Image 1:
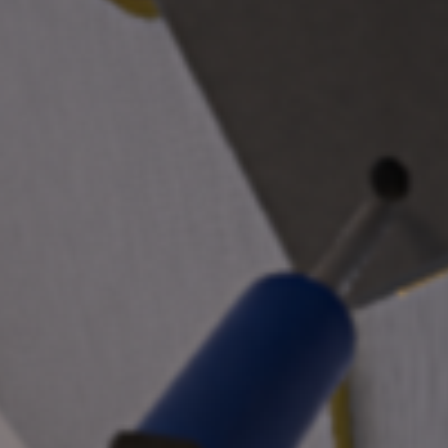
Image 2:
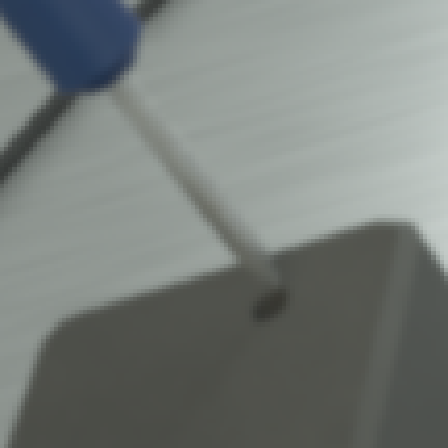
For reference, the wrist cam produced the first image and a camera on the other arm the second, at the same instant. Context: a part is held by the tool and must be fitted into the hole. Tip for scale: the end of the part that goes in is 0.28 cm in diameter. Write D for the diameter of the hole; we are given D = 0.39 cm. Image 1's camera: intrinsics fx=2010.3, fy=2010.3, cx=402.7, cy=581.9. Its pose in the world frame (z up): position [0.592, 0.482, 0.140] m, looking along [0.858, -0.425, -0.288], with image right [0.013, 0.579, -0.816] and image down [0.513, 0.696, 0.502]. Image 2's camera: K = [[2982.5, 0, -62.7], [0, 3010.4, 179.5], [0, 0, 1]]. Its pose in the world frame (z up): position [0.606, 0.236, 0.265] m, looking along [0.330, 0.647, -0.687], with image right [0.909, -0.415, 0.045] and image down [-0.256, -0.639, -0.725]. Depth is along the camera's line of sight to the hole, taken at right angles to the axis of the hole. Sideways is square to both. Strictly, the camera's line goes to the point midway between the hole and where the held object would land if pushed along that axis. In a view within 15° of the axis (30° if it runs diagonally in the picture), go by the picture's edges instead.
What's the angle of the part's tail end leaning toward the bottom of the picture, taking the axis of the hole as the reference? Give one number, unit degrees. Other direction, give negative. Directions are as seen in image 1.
9
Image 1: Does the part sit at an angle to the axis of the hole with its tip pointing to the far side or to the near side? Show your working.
Tip at [387, 200]
30 mm back along its center line: [282, 349]
If it were straight, that would be at [206, 316]
The difference has a component of 41.2 px to the near side
At about 11.39 px/mm, that's 41.2 / 11.39 = 3.6 mm
Its tail end leans asin(3.6 / 30) = 7° that way, so its tip points to the far side
So: far side
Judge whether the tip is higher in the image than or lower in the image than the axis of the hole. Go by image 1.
lower
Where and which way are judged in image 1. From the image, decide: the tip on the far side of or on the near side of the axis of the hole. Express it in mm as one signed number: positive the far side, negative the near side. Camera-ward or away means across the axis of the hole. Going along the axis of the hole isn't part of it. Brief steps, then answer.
Image 1: tip at [387, 200], hole at [389, 180]
Image 2: tip at [281, 290], hole at [270, 305]
Let g be the gap along the axis, d the offset away from image 1's camera, and s the offset downward in image 1
s ≈ 1.3 mm
In image 1 it looks 1.0 mm out along the axis: 0.5 g + 0.86 d - 0.01 s = 1.0
In image 2 it looks 0.5 mm out along the axis: 0.85 g - 0.25 d + 0.47 s = 0.5
Solving: g = 0.2 mm, d = 1.1 mm
So: 1.1
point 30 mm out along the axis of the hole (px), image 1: [208, 293]
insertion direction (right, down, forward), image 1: [0.42, -0.43, 0.80]
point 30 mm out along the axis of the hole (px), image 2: [90, 59]
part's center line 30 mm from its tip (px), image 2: [78, 31]
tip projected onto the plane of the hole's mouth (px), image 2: [282, 292]
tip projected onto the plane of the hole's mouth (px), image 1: [388, 199]
